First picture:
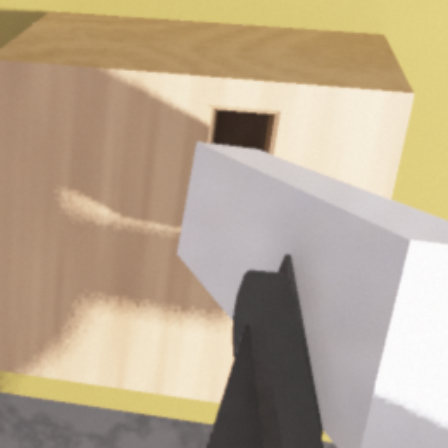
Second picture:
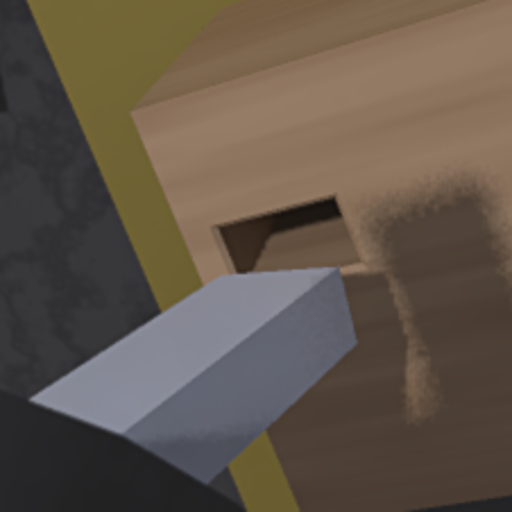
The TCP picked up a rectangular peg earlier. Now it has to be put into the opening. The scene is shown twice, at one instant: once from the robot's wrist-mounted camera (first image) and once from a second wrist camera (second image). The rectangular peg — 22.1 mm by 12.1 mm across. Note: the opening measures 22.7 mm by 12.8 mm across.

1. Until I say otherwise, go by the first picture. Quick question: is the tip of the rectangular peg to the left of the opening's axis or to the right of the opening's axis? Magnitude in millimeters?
2 mm left

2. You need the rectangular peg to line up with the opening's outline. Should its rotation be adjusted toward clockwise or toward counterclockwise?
It should be adjusted toward counterclockwise.

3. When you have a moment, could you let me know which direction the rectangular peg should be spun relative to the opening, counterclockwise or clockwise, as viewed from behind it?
Counterclockwise

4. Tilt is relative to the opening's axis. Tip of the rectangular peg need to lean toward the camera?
Yes

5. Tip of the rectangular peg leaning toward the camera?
No

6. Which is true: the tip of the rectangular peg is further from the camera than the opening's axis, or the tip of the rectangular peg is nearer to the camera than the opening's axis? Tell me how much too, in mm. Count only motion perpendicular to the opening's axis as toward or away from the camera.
3 mm further

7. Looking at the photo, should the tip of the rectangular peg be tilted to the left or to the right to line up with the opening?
To the right.

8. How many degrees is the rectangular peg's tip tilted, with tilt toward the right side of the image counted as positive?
-13°

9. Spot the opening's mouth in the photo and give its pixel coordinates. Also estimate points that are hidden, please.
(235, 166)

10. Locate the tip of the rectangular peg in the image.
(217, 202)

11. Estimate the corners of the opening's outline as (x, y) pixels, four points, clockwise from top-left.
(211, 109), (275, 115), (258, 220), (198, 214)

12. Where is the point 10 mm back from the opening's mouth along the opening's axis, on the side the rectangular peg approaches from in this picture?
(233, 180)

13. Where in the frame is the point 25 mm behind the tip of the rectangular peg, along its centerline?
(245, 223)

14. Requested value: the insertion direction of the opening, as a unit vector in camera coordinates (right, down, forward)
[0.24, -0.45, 0.86]

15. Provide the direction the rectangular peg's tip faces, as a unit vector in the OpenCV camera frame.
[0.01, -0.28, 0.96]

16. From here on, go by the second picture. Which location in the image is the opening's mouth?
(287, 247)

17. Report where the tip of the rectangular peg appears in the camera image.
(286, 308)

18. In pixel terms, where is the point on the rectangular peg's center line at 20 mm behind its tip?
(225, 355)

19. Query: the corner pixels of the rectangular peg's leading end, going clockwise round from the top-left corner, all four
(220, 275), (339, 266), (357, 343), (237, 347)

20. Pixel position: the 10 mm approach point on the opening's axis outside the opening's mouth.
(275, 276)

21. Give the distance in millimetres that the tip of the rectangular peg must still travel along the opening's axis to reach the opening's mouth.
17 mm

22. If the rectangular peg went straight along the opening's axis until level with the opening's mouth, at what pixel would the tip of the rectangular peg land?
(305, 256)

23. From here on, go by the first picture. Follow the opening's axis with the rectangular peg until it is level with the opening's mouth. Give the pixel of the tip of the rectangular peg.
(221, 176)

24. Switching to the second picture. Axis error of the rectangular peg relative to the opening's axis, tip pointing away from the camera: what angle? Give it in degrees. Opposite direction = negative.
2

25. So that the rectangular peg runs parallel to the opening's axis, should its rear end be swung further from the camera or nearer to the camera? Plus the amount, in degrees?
2 deg further

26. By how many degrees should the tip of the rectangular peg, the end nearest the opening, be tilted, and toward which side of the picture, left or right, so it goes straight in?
17° to the left
